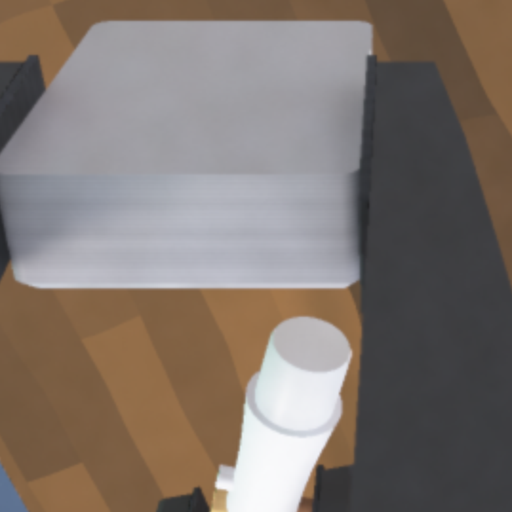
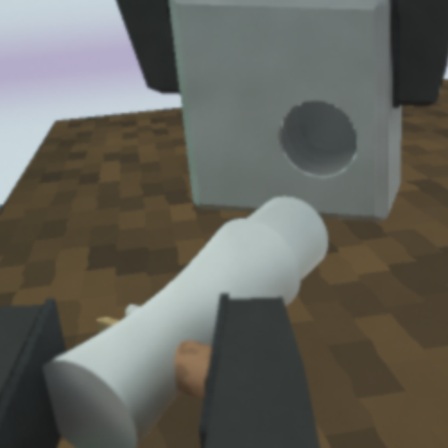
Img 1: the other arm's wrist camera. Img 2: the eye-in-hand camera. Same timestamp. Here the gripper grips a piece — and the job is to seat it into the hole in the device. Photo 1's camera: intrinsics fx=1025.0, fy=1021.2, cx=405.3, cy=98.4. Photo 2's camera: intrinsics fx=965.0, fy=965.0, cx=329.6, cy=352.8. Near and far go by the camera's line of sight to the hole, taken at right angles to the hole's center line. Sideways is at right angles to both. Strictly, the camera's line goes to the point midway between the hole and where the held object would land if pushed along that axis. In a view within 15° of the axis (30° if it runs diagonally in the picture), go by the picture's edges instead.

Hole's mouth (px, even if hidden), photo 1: x=276, y=181
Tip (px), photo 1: x=311, y=343
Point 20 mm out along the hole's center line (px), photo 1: x=284, y=303
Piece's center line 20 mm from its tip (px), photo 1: x=282, y=439
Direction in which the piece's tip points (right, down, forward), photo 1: [0.27, -0.85, -0.45]
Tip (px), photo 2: x=294, y=231
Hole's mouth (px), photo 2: x=318, y=140
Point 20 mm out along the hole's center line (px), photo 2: x=290, y=186
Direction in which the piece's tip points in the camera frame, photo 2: [0.47, -0.52, 0.71]
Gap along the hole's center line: 29.7 mm
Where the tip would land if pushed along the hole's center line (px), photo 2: x=335, y=156
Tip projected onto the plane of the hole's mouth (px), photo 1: x=302, y=170

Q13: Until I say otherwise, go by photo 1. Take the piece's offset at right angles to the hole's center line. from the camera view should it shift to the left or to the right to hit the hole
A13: to the left

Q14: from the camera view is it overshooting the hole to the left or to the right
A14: to the right

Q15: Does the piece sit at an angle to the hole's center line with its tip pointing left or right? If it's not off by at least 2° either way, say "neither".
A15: Right

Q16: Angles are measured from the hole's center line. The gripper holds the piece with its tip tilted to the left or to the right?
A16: The tip is tilted to the right.

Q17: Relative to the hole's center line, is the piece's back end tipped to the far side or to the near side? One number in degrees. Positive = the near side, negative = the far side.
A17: -3

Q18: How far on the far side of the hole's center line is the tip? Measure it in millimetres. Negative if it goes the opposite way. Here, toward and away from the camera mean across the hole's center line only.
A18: 2.5

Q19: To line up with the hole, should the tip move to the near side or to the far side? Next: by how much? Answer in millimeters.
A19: 2.5 mm to the near side

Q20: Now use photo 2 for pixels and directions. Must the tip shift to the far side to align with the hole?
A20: No
